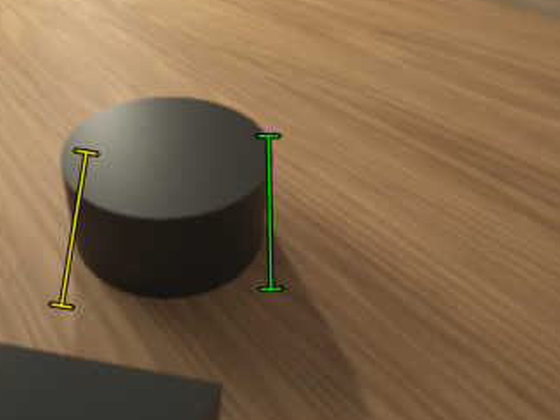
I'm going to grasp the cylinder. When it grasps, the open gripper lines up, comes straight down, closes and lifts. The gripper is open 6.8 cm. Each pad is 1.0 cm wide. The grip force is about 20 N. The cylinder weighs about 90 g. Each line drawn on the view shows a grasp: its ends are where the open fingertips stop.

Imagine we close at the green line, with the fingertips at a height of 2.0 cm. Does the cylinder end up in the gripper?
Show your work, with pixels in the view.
Open fingertips: [271, 289] and [268, 136]
Way in: clear.
The fingers overlap it by 1.1 cm from their tips.
They only catch its edge, so the first finger pushes it aside.
Answer: No.
